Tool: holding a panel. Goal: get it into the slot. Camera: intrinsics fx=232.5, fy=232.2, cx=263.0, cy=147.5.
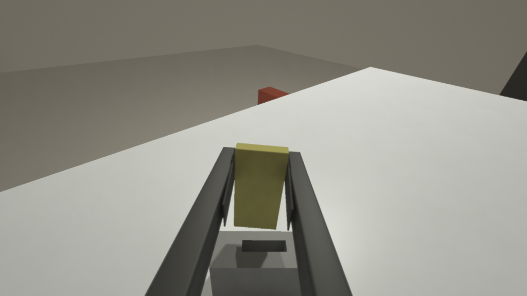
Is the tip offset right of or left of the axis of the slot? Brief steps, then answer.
Tip at (255, 224), slot at (264, 245)
Gap along the axis ≈ 11.2 mm
Pushed straight in, it lands at (254, 236)
Its miss has a component of 10.5 px left
Scale that way ≈ 1.75 px/mm
Offset = 10.5 / 1.75 = 6.0 mm
=> left
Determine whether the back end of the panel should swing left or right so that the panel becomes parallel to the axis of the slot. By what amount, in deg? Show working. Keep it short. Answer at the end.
Tip at (255, 224)
50 mm back along its center line: (262, 148)
If it were straight, that would be at (259, 148)
The difference has a component of 2.9 px right
At about 2.28 px/mm, that's 2.9 / 2.28 = 1.3 mm
Its back end leans asin(1.3 / 50) = 1° that way, so its tip points left
=> left, 1°
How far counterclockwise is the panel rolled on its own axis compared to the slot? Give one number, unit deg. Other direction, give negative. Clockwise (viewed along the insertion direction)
-4
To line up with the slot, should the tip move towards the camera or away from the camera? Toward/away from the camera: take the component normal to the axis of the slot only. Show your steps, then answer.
Tip at (255, 224), slot at (264, 245)
Gap along the axis ≈ 11.2 mm
Pushed straight in, it lands at (254, 236)
Its miss has a component of 8.0 px away from the camera
Scale that way ≈ 1.54 px/mm
Offset = 8.0 / 1.54 = 5.2 mm
=> towards
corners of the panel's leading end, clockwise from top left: (234, 218), (275, 222), (276, 229), (233, 226)
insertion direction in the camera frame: [-0.06, 0.84, 0.54]
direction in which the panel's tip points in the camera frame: [-0.08, 0.84, 0.53]
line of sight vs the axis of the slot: 34°
